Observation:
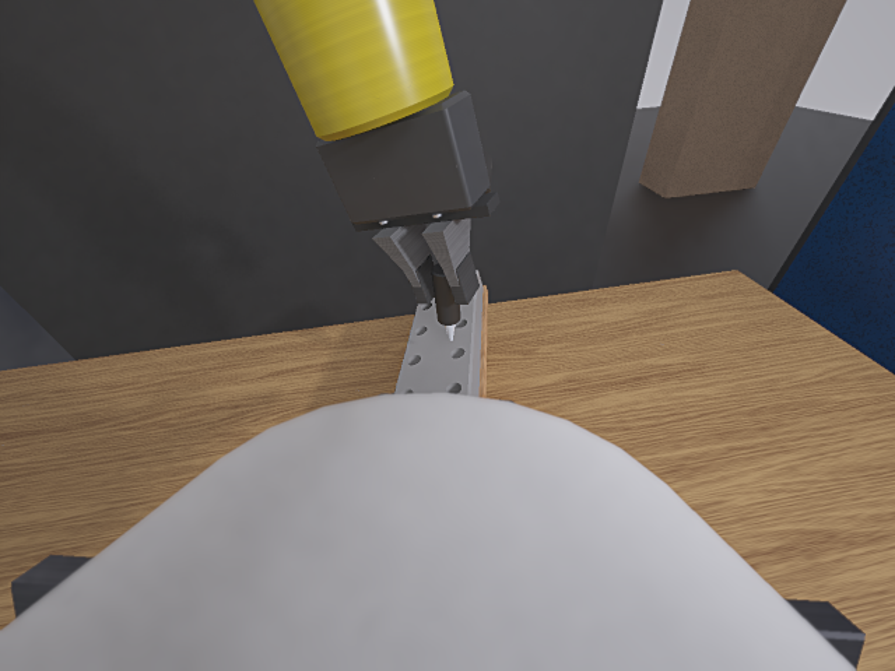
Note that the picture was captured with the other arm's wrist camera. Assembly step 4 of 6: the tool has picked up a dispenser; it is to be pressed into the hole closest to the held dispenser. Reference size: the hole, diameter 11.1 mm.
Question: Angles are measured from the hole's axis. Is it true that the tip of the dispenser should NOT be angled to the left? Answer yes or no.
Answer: yes
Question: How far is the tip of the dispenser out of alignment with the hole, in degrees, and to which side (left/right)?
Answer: 12 degrees, left
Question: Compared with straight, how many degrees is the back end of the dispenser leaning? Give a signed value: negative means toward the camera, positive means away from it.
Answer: -7°
